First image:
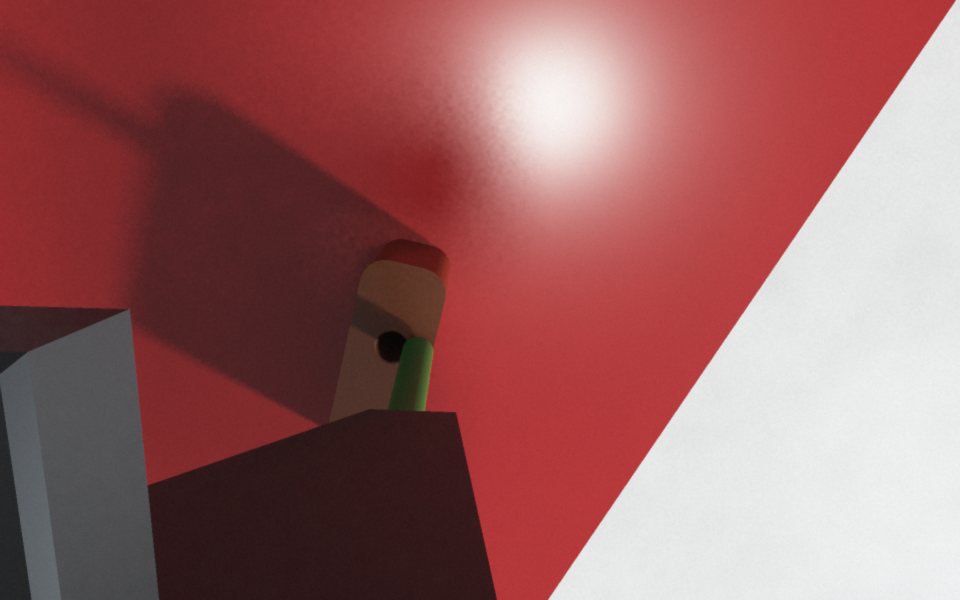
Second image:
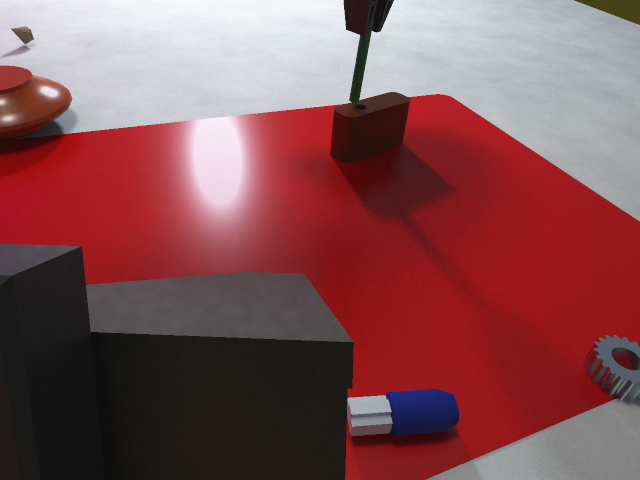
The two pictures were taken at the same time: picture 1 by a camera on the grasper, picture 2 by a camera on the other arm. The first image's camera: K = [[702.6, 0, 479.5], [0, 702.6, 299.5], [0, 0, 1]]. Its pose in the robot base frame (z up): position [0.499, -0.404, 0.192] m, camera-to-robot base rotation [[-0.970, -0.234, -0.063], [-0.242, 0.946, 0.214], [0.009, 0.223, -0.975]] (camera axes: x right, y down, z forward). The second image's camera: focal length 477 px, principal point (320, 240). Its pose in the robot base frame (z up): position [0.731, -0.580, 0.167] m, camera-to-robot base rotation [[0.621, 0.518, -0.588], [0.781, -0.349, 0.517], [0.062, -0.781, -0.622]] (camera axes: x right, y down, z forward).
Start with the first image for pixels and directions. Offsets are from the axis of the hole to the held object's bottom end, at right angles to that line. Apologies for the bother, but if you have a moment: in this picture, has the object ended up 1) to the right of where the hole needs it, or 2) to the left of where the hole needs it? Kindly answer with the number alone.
1

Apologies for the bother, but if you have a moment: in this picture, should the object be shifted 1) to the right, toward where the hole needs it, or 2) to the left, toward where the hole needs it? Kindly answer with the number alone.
2

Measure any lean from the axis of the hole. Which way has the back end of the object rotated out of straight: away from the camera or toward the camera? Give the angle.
Away from the camera, 6.2°

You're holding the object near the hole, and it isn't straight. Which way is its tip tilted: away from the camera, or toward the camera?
toward
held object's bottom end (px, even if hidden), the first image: (418, 350)
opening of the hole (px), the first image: (391, 347)
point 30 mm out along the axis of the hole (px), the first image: (374, 392)
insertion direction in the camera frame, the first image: [-0.01, -0.22, 0.97]
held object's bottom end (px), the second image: (353, 101)
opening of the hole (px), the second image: (361, 106)
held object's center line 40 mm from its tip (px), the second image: (364, 40)
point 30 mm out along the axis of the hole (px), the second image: (366, 63)
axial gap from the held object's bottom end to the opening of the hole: 2.2 mm
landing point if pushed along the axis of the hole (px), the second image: (353, 104)
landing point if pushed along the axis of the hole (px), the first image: (418, 347)

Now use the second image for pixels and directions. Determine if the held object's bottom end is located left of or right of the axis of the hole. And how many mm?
left, 5.4 mm

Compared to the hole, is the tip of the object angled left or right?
Left.
